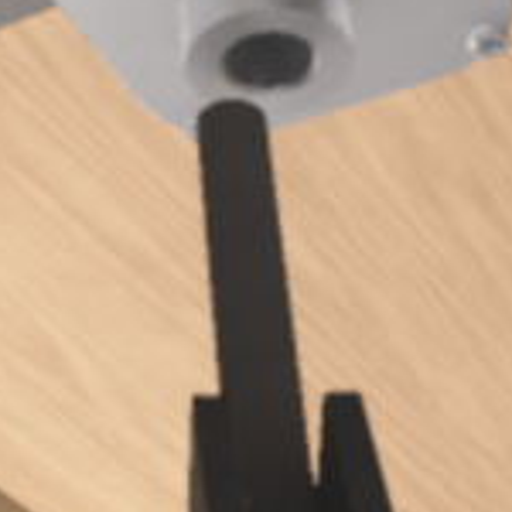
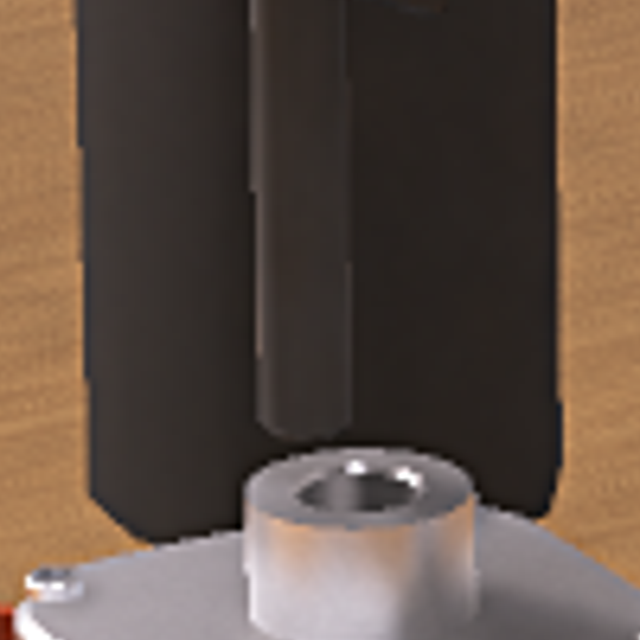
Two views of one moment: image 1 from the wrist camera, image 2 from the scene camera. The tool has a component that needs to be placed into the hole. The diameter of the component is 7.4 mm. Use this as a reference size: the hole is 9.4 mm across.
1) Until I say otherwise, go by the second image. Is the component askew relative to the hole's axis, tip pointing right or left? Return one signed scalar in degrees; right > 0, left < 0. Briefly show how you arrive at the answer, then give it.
Tip at [306, 426]
30 mm back along its center line: [299, 56]
If it were straight, that would be at [294, 56]
The difference has a component of 5.0 px right
At about 12.93 px/mm, that's 5.0 / 12.93 = 0.4 mm
Its rear end leans asin(0.4 / 30) = 1° that way, so its tip points left
Final answer: -1
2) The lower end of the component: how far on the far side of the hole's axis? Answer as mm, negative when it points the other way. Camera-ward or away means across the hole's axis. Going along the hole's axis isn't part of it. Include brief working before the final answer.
The second image: tip at [306, 426], hole at [358, 488]
The first image: tip at [230, 116], hole at [269, 63]
Let g be the gap along the axis, d the offset away from the second image's camera, and s the offset to the right in the second image
s ≈ -3.9 mm
In the second image it looks 4.8 mm out along the axis: 0.94 g + 0.35 d = 4.8
In the first image it looks -4.7 mm across the axis (right is positive): -0.99 d + 0.14 s = -4.7
Solving: g = 3.5 mm, d = 4.2 mm
Final answer: 4.2
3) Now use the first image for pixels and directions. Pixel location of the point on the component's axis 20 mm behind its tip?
[249, 292]
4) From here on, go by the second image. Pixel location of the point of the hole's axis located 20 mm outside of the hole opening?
[351, 241]
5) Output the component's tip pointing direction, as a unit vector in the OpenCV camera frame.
[0.03, 0.99, 0.17]
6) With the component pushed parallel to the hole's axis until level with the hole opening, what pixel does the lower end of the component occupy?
[307, 471]
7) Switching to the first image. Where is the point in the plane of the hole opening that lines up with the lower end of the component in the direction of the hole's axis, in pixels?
[227, 88]
